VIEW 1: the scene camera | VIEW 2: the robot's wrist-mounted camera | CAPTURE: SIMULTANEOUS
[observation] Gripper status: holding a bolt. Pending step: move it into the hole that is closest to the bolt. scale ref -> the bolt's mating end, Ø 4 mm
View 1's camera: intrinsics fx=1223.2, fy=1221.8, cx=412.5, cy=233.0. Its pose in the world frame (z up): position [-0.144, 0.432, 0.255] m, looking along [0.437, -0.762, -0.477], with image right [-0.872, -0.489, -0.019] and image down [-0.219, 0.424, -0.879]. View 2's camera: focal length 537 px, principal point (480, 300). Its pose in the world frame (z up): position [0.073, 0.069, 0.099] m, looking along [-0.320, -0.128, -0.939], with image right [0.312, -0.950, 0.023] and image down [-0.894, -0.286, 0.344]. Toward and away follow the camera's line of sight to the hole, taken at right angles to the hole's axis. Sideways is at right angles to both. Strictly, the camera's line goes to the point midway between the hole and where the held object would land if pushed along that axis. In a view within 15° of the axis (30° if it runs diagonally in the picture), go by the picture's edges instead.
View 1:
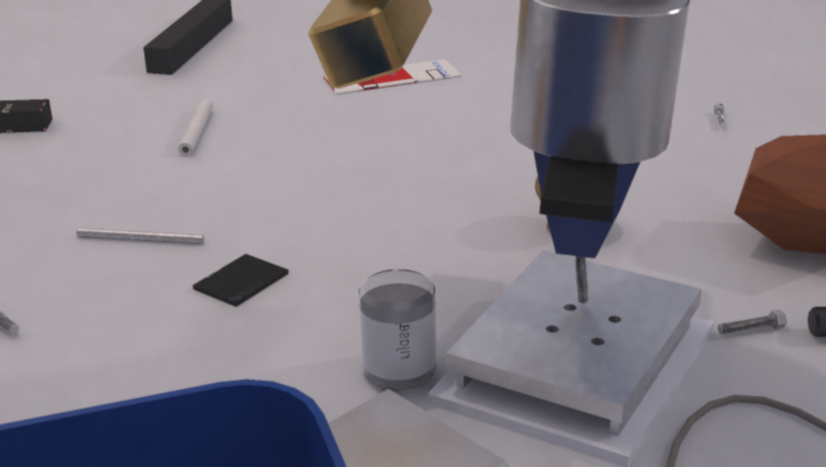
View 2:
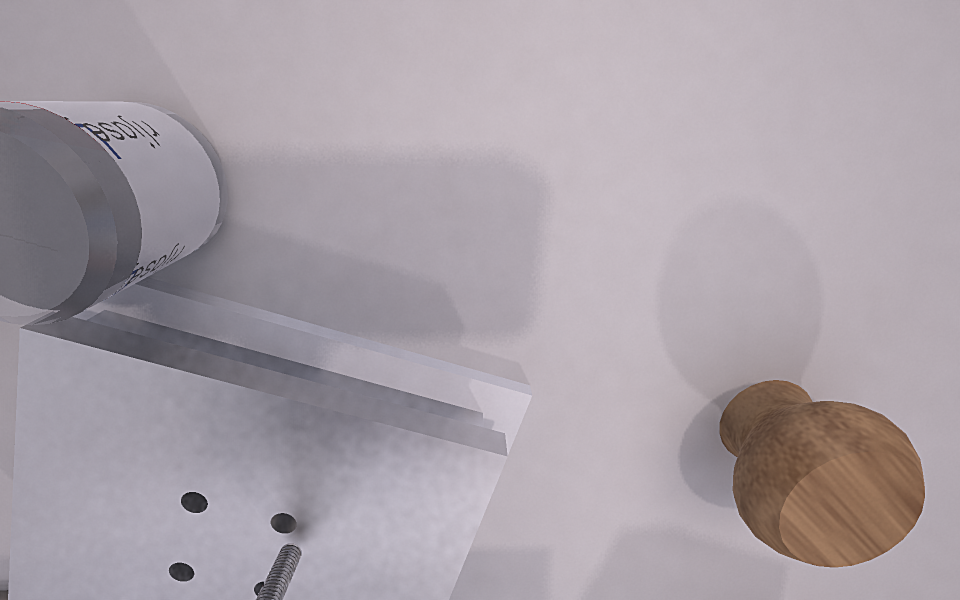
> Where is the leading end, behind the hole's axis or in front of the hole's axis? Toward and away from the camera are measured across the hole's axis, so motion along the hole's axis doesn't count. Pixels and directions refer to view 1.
behind

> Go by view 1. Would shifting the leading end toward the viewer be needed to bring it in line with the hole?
yes

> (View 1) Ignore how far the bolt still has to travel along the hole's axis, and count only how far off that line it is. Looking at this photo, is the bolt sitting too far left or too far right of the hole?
It's sitting too far right.

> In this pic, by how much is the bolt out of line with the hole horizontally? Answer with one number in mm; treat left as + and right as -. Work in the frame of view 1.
-4.6 mm

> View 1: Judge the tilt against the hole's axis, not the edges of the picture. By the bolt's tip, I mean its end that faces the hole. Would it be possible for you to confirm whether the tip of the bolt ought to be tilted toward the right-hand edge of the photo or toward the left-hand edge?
It ought to be tilted toward the left-hand edge.

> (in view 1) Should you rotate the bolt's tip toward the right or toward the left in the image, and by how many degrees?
Toward the left, 6°

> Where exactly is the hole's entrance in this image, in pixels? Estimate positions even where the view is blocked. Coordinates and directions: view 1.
(570, 307)

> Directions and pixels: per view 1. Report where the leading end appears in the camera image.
(583, 301)

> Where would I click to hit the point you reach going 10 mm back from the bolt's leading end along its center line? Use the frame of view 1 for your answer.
(581, 277)

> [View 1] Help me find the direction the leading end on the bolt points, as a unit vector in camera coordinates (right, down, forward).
[0.13, 0.88, 0.46]

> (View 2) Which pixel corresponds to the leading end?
(291, 551)

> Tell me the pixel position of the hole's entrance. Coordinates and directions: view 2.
(283, 523)

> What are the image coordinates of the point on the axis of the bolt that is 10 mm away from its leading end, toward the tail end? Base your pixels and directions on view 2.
(271, 594)

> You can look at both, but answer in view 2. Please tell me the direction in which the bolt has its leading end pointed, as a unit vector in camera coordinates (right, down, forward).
[-0.02, -0.24, 0.97]

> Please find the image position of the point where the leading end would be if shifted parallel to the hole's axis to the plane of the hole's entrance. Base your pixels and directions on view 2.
(295, 542)

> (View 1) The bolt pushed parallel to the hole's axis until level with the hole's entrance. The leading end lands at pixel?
(583, 306)

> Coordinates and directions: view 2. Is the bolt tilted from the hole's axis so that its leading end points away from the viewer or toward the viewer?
away

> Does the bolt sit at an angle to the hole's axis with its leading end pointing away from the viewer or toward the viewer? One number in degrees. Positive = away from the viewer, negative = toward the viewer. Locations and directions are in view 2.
6
